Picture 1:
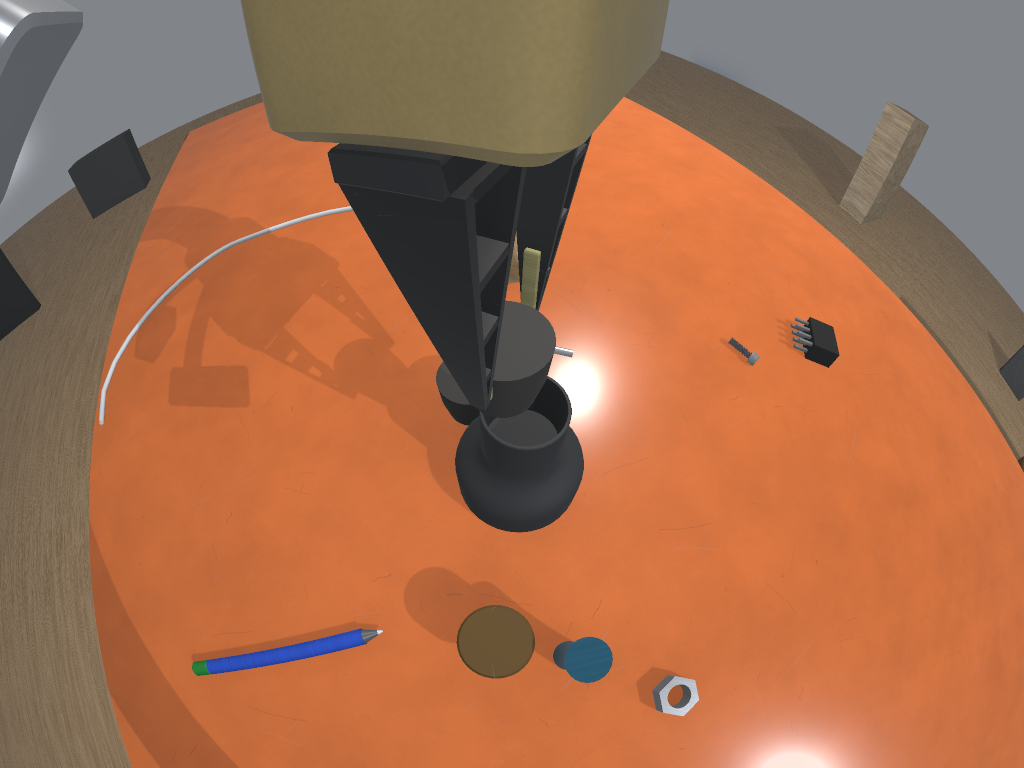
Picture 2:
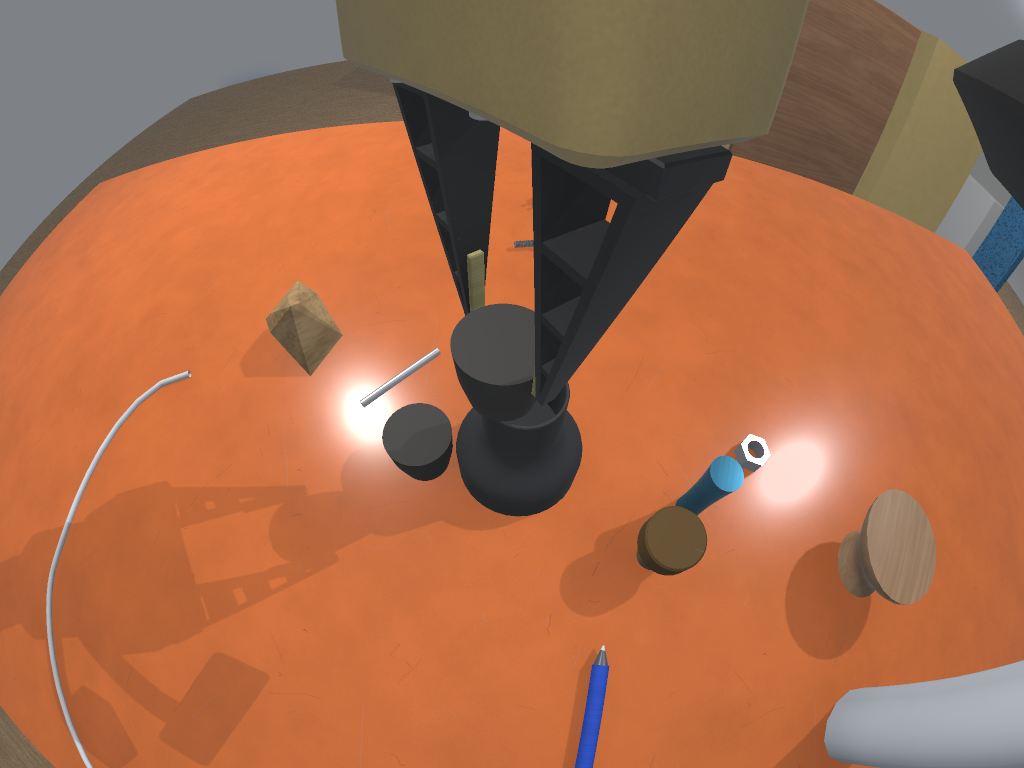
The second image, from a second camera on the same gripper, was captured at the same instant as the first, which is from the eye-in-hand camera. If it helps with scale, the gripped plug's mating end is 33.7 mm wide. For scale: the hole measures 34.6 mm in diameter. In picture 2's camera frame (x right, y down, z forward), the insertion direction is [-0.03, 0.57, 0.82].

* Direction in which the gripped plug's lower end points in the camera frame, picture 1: [-0.03, 0.57, 0.82]
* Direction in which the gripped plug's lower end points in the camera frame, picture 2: [-0.03, 0.57, 0.82]
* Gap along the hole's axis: 6 mm
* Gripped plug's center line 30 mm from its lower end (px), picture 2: x=503, y=341
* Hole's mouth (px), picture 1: x=525, y=407
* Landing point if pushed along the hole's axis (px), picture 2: x=502, y=399
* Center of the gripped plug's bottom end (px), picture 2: x=502, y=391
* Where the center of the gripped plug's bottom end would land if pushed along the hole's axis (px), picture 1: x=502, y=396
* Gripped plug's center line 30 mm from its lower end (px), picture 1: x=503, y=337

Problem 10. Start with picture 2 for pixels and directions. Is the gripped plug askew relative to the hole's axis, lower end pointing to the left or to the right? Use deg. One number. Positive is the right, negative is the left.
0
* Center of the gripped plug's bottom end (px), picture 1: x=502, y=387

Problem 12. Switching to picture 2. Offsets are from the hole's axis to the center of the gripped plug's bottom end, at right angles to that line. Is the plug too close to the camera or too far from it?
Too close

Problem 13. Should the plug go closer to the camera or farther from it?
Farther
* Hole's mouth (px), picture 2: x=525, y=389
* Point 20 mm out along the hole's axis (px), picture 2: x=527, y=359
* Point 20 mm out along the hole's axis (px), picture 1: x=528, y=378

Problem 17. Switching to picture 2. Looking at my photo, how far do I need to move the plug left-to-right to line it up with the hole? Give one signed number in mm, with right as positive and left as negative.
+9 mm

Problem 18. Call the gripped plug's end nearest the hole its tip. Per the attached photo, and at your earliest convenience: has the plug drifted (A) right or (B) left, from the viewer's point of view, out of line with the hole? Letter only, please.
B
